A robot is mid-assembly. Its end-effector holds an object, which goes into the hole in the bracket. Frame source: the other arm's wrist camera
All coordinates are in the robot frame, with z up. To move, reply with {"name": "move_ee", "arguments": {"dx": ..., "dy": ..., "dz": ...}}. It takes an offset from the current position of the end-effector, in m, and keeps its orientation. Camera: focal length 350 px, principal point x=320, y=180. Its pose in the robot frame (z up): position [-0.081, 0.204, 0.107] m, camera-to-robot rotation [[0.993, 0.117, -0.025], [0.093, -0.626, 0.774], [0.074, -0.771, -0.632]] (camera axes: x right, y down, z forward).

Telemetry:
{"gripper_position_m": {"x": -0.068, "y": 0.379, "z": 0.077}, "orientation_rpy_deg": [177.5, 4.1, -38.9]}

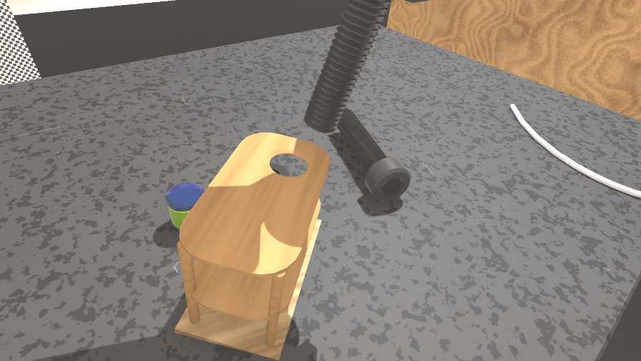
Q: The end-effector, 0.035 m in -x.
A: {"name": "move_ee", "arguments": {"dx": -0.035, "dy": 0.000, "dz": 0.000}}

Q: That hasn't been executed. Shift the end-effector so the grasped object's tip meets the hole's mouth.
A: {"name": "move_ee", "arguments": {"dx": -0.013, "dy": -0.029, "dz": -0.009}}
